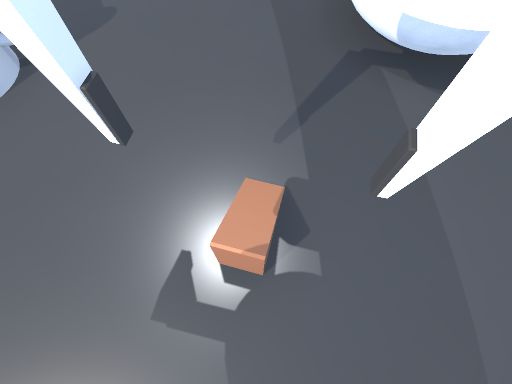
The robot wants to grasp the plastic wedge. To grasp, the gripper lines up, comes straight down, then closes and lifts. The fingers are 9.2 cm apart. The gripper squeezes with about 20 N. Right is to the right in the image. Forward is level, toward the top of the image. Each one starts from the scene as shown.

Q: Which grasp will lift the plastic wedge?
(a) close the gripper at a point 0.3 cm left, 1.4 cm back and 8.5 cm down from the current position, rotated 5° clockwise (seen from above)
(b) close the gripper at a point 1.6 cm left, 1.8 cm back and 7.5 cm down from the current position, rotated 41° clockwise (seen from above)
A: (a)

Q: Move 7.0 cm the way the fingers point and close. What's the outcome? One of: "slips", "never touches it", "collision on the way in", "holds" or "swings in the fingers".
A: holds

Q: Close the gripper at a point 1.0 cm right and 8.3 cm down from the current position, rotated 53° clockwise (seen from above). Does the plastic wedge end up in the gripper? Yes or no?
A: No

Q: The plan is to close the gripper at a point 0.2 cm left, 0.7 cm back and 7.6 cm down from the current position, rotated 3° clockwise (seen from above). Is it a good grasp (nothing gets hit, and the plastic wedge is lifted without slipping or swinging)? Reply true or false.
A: true

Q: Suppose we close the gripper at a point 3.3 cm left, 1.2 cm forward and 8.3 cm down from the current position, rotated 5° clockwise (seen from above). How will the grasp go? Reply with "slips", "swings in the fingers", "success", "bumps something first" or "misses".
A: bumps something first
